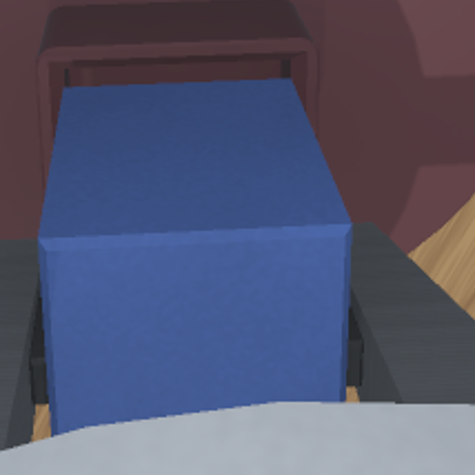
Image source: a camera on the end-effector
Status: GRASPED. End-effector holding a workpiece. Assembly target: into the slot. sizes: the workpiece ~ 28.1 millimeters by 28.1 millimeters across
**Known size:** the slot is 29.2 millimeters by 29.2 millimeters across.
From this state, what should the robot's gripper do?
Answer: It's lined up and straight, so guide it straight in.
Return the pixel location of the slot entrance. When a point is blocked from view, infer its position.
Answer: (180, 173)
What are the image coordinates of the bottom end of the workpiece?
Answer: (179, 181)
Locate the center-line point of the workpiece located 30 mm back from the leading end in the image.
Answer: (196, 345)
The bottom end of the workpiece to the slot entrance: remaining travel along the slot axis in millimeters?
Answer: 2.1 mm
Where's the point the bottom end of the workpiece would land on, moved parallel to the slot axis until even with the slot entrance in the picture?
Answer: (178, 173)
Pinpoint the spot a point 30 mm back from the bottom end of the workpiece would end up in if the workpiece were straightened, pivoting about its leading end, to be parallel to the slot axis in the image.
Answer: (196, 344)
